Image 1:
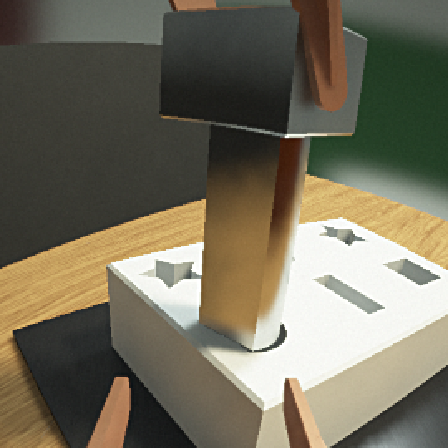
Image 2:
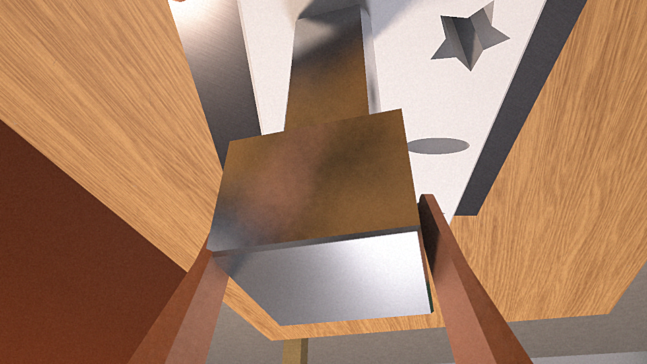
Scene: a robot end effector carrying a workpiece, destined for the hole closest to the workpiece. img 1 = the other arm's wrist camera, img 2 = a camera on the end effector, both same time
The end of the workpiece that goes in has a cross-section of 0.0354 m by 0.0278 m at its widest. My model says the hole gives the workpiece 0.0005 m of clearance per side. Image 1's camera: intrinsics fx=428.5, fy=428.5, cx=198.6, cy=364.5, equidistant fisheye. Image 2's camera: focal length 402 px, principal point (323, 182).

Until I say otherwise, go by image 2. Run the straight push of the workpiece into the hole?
No. Turn the workpiece 15° clockwise, as seen from its back end. Shift the workpiece 5 mm away from the camera. Then push it straight in.
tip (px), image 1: (238, 328)
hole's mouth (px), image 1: (246, 328)
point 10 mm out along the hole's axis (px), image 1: (249, 308)
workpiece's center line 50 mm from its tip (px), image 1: (251, 219)
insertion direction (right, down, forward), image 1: [-0.05, 0.78, 0.62]
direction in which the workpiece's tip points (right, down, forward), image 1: [-0.05, 0.78, 0.62]
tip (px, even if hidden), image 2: (333, 31)
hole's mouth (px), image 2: (333, 38)
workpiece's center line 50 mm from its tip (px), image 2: (333, 102)
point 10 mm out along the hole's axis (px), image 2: (333, 51)
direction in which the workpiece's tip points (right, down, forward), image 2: [0.01, -0.78, 0.62]
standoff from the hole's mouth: 1 mm
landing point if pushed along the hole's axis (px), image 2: (333, 29)
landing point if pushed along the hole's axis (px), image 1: (238, 331)
